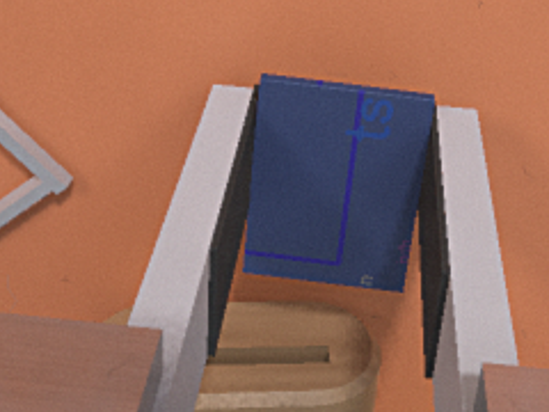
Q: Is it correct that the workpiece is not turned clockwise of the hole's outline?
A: No
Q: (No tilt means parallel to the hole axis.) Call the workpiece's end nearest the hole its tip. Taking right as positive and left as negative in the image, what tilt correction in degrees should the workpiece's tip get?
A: 2°
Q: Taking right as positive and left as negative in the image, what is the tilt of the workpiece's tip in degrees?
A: -2°
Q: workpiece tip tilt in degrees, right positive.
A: -2
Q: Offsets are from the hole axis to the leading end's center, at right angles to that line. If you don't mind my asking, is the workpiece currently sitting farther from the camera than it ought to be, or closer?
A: farther
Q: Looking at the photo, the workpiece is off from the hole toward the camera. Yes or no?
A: No
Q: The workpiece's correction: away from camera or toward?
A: Toward the camera.
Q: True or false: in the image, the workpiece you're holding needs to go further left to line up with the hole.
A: True
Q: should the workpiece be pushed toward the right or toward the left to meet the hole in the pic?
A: toward the left
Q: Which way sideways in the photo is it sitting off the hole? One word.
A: right
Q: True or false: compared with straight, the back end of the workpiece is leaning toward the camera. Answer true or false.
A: false
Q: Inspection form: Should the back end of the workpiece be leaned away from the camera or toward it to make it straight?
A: The back end should be leaned 4° toward the camera.
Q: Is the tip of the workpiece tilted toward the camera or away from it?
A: toward
